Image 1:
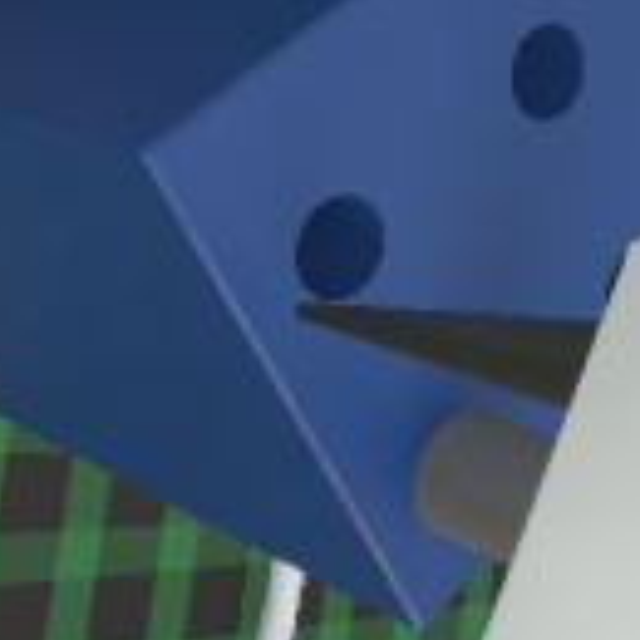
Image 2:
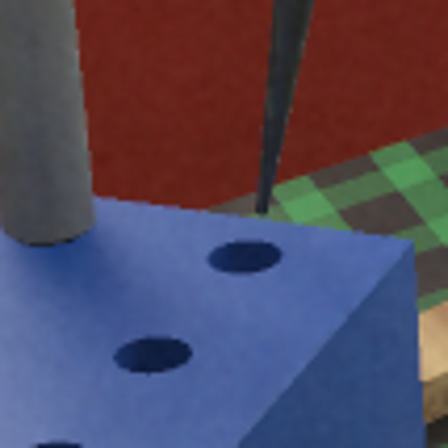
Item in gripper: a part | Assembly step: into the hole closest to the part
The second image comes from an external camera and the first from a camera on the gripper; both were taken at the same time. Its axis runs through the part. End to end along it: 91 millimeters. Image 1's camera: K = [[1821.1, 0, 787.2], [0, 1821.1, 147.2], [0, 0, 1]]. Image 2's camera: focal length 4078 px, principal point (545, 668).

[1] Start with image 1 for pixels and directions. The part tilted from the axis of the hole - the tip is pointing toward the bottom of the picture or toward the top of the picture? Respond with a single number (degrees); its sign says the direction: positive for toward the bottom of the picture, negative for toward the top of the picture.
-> 4.6

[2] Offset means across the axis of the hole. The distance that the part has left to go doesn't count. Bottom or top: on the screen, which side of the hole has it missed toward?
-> bottom

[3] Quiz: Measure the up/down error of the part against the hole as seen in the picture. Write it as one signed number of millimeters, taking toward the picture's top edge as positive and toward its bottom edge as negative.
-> -5.3 mm

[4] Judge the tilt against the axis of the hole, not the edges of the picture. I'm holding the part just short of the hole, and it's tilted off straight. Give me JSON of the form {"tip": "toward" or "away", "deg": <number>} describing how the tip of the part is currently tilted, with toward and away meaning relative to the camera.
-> {"tip": "away", "deg": 11.0}

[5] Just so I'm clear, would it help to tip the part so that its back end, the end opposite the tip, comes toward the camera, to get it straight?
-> No

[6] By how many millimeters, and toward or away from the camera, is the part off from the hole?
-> 3.2 mm toward the camera.
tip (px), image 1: (303, 311)
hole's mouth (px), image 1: (341, 247)
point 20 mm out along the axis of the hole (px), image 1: (519, 305)
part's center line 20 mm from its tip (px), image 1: (448, 339)
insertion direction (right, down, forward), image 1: [-0.77, -0.16, 0.62]
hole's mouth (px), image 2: (244, 257)
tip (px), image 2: (261, 212)
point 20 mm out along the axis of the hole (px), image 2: (230, 88)
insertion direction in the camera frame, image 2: [0.03, 0.84, 0.53]
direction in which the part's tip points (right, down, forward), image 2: [-0.17, 0.82, 0.55]
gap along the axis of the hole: 2.5 mm
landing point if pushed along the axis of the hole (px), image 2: (263, 232)
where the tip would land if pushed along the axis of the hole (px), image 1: (283, 304)

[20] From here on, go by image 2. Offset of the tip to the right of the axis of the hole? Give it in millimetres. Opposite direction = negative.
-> 2.3
